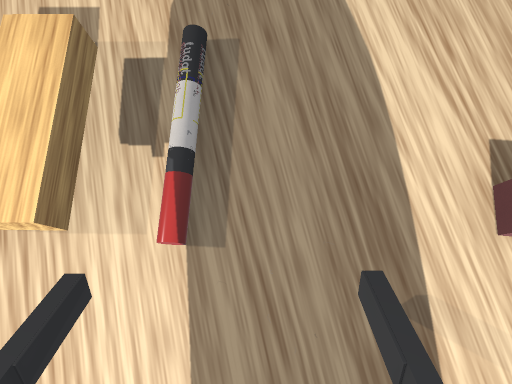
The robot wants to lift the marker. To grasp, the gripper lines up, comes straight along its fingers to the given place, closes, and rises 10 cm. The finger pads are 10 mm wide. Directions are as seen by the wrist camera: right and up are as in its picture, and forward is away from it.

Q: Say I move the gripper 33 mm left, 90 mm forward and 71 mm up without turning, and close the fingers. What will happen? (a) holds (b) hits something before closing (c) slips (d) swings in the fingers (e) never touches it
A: a

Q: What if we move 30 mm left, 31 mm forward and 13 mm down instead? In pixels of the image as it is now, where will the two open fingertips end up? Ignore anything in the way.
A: (56, 293) and (265, 291)

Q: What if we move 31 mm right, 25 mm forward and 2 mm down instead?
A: (196, 271) and (416, 268)

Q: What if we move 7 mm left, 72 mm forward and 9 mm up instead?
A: (144, 231) and (304, 229)

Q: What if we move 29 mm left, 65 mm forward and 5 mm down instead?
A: (97, 259) and (265, 257)
